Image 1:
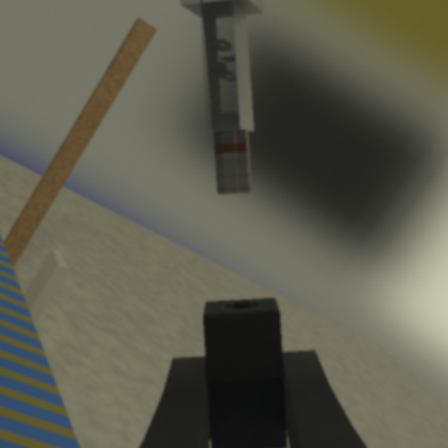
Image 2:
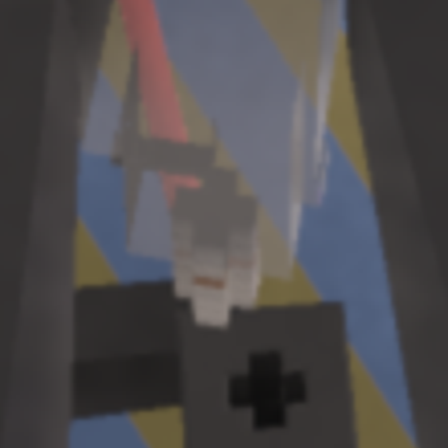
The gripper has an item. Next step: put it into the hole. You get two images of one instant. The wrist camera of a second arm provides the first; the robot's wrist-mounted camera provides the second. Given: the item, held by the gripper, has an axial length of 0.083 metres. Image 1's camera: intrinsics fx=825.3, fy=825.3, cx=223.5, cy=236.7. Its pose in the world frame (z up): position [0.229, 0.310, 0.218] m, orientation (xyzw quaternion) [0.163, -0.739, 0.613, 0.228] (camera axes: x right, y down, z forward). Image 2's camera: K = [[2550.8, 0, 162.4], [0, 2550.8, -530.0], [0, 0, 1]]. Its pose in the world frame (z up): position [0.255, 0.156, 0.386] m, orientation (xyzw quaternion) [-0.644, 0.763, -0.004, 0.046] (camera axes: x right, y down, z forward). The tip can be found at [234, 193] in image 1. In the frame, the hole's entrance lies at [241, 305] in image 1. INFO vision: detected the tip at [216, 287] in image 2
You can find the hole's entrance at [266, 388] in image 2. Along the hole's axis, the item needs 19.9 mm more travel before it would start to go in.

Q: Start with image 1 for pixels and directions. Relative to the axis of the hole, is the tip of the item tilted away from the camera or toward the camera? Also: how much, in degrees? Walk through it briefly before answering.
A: If it were straight, the item would be seen about 87° from end-on
It's seen about 89° from end-on
Its rear end leans 89 - 87 = 2° away from the camera, so its tip points toward the camera
So: 2° toward
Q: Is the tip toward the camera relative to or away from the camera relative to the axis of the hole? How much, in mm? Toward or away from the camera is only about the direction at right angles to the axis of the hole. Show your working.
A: Image 1: tip at [234, 193], hole at [241, 305]
Image 2: tip at [216, 287], hole at [266, 388]
Let g be the gap along the axis, d the offset away from image 1's camera, and s the offset to the right in image 1
s ≈ 0.0 mm
In image 1 it looks 19.0 mm out along the axis: 0.98 g + 0.18 d = 19.0
In image 2 it looks -3.1 mm across the axis (right is positive): 1.0 d + 0.03 s = -3.1
Solving: g = 20.0 mm, d = -3.1 mm
So: 3.1 mm toward
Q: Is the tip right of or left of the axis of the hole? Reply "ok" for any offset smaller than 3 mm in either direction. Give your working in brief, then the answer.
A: Tip at [234, 193], hole at [241, 305]
Gap along the axis ≈ 19.9 mm
Pushed straight in, it lands at [241, 308]
Its miss has a component of 0.1 px right
Scale that way ≈ 5.76 px/mm
Offset = 0.1 / 5.76 = 0.0 mm
So: ok
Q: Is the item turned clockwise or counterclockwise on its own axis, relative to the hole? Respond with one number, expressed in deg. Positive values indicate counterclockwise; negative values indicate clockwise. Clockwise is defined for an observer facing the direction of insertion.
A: -13
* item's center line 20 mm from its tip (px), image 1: [227, 74]
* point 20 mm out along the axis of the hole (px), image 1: [234, 191]
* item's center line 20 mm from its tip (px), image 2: [214, 163]
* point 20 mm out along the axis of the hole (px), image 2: [261, 283]
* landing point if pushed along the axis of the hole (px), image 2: [225, 391]
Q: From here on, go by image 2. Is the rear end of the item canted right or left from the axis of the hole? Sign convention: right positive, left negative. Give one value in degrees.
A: +1
